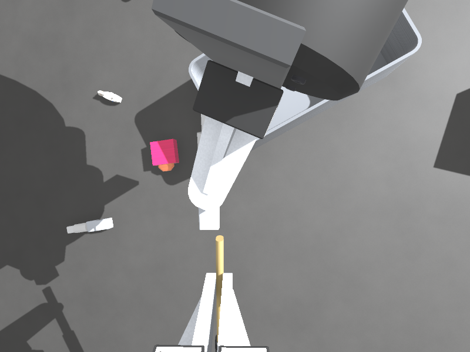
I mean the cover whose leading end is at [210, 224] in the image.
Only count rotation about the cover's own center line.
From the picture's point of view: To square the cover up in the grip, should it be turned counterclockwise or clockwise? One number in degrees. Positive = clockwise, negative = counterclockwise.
10.8
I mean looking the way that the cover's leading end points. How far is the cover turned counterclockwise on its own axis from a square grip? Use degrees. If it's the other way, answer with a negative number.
10.8
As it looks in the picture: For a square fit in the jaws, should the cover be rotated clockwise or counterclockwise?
Clockwise
